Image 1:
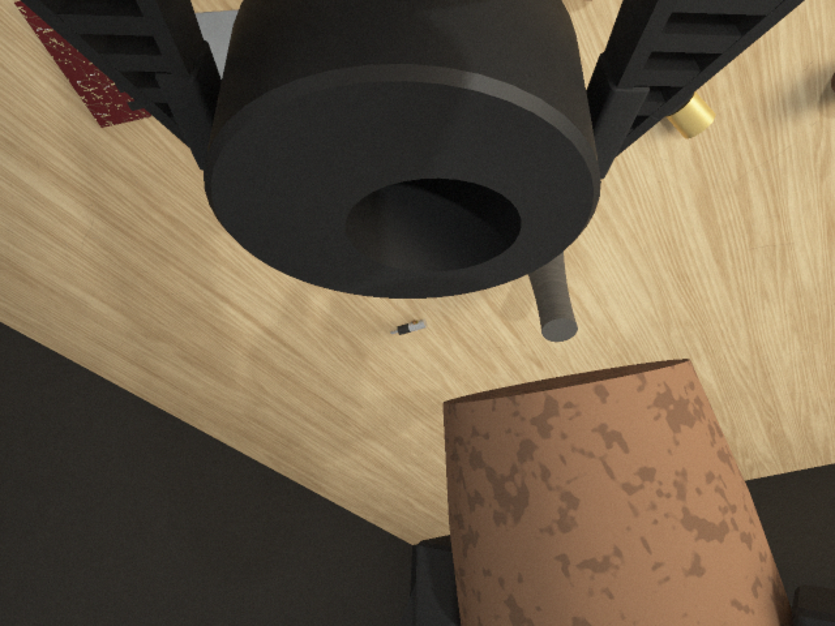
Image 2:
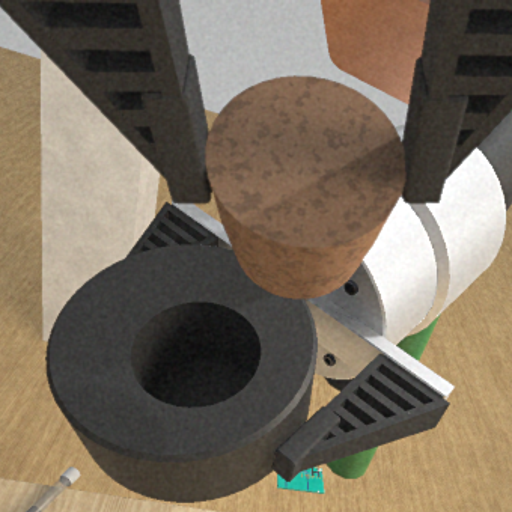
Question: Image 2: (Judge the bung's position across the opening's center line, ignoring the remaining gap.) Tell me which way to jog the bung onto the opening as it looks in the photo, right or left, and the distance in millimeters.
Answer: Left, 25.4 millimeters

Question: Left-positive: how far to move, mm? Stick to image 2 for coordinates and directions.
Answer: 25.4 mm

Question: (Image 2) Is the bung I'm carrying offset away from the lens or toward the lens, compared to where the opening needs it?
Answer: It's offset away from the lens.

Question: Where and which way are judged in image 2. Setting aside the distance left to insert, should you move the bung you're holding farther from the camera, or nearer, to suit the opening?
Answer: Nearer

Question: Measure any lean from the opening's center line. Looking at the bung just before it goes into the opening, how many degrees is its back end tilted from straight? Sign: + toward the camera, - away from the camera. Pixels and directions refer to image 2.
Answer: +16.5°
